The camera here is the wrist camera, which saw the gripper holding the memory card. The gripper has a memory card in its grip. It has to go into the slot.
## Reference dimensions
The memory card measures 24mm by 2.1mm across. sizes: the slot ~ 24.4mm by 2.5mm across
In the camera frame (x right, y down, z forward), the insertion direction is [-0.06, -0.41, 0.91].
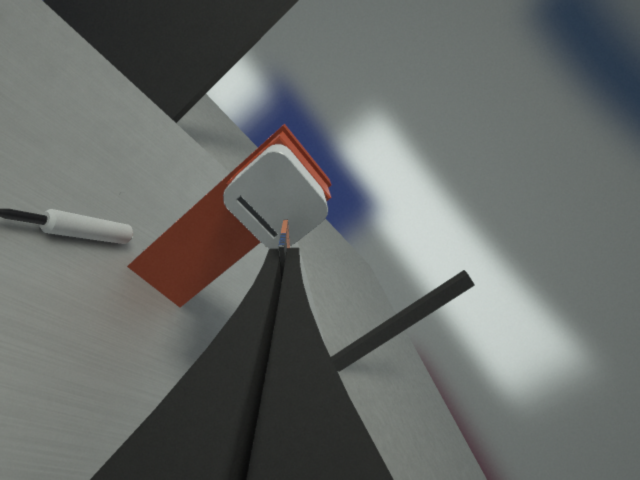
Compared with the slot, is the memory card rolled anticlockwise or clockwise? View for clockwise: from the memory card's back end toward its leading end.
Clockwise
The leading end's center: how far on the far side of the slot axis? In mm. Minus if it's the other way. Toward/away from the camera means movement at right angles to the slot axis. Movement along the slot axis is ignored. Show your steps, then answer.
Leading end at x=287, y=243, slot at x=257, y=217
Gap along the axis ≈ 2.6 mm
Pushed straight in, it lands at x=287, y=241
Its miss has a component of 16.9 px further from the camera
Scale that way ≈ 1.97 px/mm
Offset = 16.9 / 1.97 = 8.6 mm
Answer: +8.6
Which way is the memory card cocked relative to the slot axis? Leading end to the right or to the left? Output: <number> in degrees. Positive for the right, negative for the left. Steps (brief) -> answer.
Leading end at x=287, y=243
10 mm back along its center line: x=286, y=252
If it were straight, that would be at x=286, y=253
The difference has a component of 0.4 px to the left
At about 2.28 px/mm, that's 0.4 / 2.28 = 0.2 mm
Its back end leans asin(0.2 / 10) = 1° that way, so its leading end points to the right
Answer: +1
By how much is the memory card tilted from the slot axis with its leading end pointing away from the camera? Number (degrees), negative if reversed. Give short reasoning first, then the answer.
Leading end at x=287, y=243
10 mm back along its center line: x=286, y=252
If it were straight, that would be at x=286, y=253
The difference has a component of 0.9 px nearer to the camera
At about 2.05 px/mm, that's 0.9 / 2.05 = 0.4 mm
Its back end leans asin(0.4 / 10) = 2° that way, so its leading end points further from the camera
Answer: +2
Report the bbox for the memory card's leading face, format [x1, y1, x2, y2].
[283, 219, 291, 266]
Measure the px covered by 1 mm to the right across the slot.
2.2
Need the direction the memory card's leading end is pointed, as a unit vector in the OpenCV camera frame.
[-0.06, -0.37, 0.93]
